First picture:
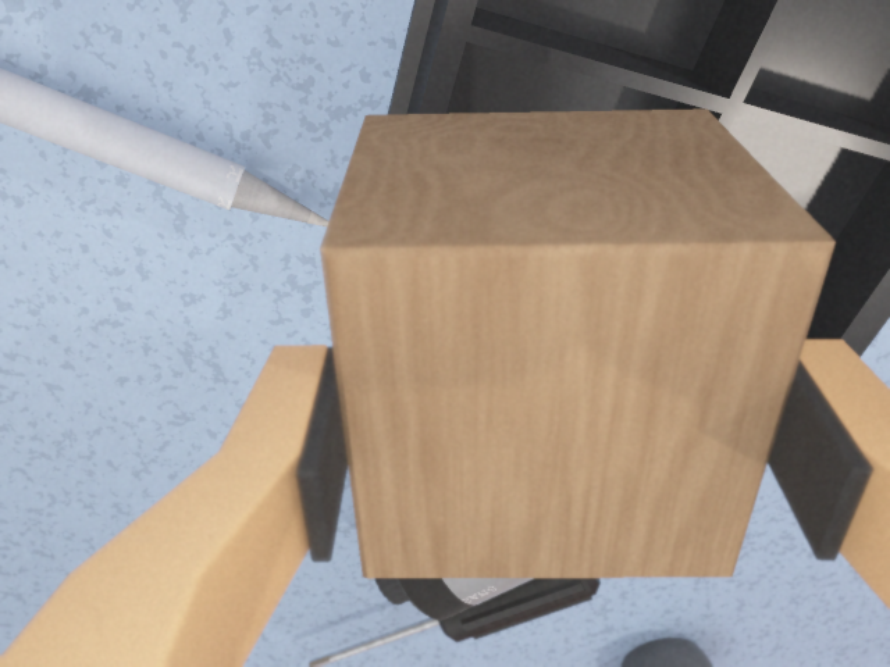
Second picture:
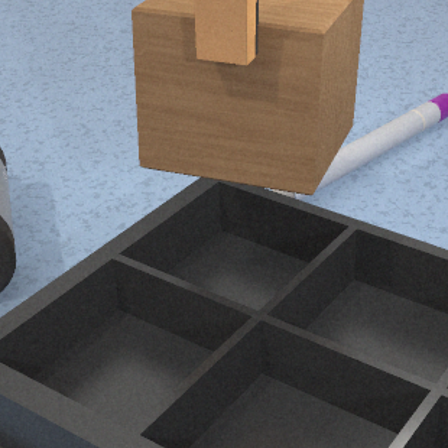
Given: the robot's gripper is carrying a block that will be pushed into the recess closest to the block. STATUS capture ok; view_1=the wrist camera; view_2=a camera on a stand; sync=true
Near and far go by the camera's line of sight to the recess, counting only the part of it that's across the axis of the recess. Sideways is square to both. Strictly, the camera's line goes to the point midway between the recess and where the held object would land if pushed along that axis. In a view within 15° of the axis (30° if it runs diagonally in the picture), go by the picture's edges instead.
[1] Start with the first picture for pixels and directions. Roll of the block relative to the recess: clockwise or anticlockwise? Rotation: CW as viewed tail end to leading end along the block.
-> Anticlockwise
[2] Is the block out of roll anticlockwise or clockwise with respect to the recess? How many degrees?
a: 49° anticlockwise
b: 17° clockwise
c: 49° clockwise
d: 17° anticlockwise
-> d
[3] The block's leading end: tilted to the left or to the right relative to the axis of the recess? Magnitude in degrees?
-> Right, 4°
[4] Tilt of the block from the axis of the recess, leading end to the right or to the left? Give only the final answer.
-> Right
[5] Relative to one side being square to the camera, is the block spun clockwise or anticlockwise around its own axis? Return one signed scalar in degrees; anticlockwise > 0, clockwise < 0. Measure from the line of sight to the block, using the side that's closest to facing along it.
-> -11
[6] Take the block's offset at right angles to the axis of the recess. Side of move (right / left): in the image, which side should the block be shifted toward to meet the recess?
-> Right
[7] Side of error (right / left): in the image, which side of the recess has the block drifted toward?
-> Left
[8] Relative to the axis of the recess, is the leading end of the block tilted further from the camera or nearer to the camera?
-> Further
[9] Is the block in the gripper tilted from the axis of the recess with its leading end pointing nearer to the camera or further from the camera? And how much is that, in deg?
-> Further, 3°
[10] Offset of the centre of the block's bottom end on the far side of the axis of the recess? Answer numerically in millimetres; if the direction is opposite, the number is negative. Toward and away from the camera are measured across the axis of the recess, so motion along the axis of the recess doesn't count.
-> -7.0
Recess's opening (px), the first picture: [550, 204]
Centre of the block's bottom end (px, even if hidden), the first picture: [527, 260]
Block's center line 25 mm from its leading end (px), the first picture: [540, 332]
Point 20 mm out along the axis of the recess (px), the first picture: [568, 244]
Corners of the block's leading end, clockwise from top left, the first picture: [372, 118], [699, 113], [653, 375], [391, 377]
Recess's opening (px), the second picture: [236, 239]
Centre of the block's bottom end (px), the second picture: [252, 147]
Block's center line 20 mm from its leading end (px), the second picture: [253, 91]
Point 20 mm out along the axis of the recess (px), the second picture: [234, 191]
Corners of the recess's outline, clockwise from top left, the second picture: [118, 253], [218, 181], [349, 226], [258, 311]
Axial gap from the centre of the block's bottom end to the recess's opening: 31.9 mm
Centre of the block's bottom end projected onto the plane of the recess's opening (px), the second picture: [254, 225]
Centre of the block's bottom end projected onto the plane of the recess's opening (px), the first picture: [505, 193]
